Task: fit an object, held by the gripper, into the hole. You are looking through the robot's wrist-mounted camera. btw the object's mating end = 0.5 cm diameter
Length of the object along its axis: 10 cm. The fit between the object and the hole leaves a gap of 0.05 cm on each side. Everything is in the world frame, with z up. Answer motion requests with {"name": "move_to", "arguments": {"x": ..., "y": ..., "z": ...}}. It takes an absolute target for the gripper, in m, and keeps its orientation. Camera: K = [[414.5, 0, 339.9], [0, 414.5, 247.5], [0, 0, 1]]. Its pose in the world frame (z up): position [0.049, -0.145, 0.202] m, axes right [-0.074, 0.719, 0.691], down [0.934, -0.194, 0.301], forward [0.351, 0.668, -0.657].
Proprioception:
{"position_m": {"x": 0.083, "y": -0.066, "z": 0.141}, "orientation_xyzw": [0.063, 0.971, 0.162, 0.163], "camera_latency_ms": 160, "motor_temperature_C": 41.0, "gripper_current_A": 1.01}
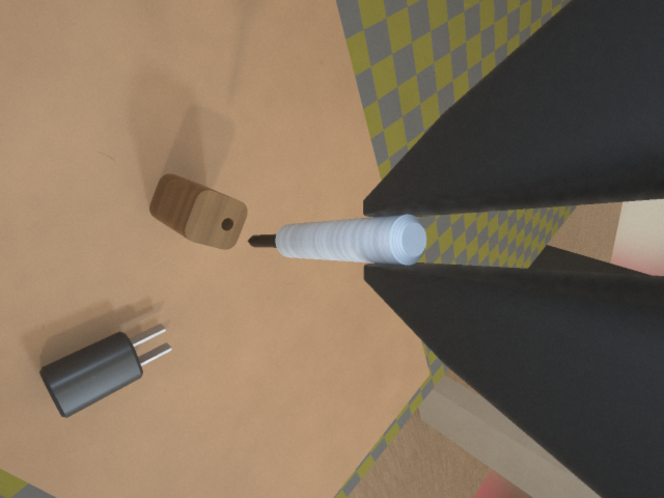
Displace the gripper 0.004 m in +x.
{"name": "move_to", "arguments": {"x": 0.087, "y": -0.066, "z": 0.141}}
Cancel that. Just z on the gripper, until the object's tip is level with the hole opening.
{"name": "move_to", "arguments": {"x": 0.083, "y": -0.066, "z": 0.122}}
